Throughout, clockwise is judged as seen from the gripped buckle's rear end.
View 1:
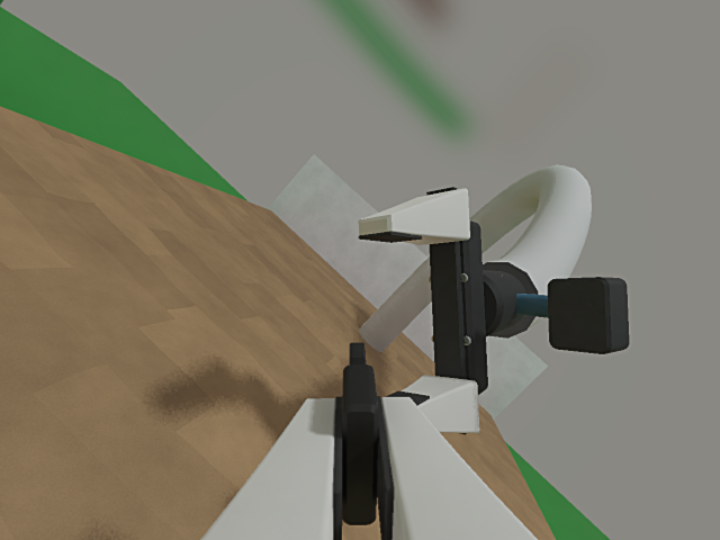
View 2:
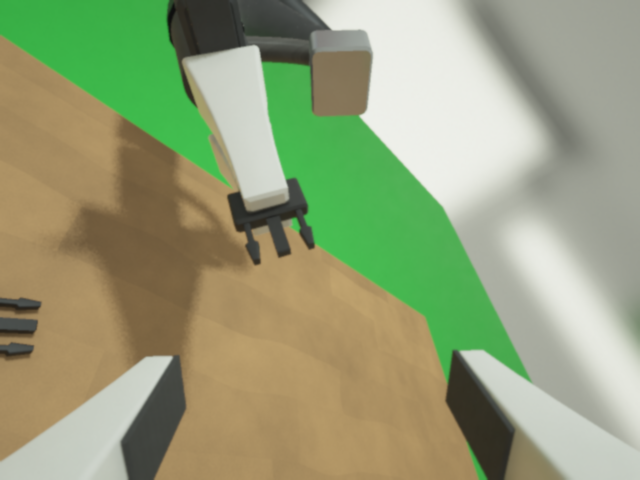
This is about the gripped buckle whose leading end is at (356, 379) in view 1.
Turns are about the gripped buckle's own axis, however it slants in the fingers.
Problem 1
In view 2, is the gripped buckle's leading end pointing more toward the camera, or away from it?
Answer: toward
